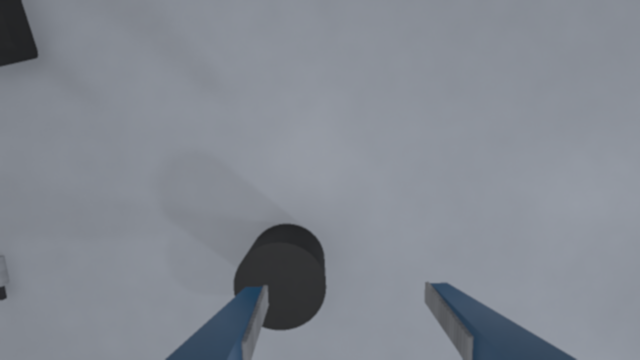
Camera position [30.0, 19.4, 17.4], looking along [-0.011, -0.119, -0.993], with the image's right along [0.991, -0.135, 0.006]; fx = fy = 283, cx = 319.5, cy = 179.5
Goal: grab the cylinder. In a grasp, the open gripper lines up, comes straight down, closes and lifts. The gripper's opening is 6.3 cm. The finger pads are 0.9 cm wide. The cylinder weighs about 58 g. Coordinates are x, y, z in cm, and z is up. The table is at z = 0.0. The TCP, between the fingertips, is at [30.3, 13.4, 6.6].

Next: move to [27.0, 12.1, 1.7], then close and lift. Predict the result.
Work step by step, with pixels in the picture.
Open fingertips: [230, 280] and [338, 277]
Their height above the table: 1.7 cm
Way in: clear.
The fingers overlap it by 1.9 cm from their tips.
Width at the pads: 4.7 cm
Once gripped, the pads press on it about 5° from head-on.
Weight: about 58 g
Center of mass: [284, 272], 0.5 cm horizontally from the middle of where it's gripped
The pads can hold that.
Answer: It's held firmly, and lifts cleanly.
